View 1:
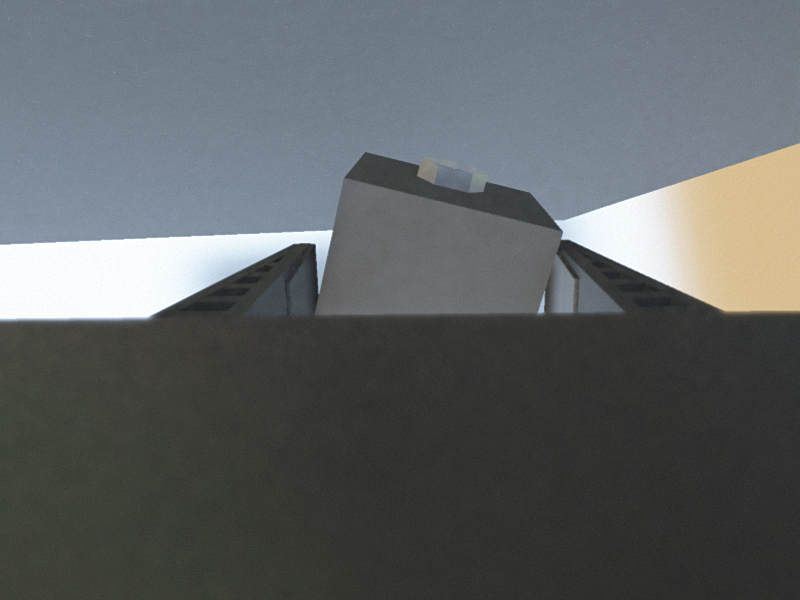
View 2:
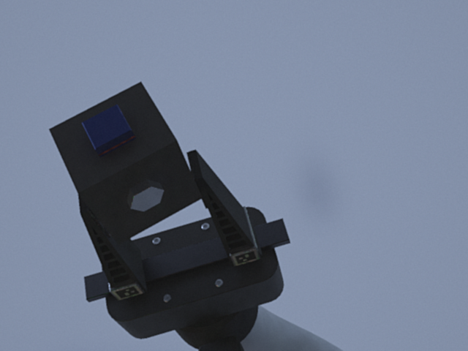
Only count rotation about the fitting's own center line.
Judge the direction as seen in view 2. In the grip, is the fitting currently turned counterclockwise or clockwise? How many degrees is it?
15° counterclockwise
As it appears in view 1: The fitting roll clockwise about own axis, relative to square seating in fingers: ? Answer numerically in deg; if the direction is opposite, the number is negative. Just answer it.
15
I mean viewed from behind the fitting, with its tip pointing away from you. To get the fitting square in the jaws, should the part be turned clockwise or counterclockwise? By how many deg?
15° counterclockwise
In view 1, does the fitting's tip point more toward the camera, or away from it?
away
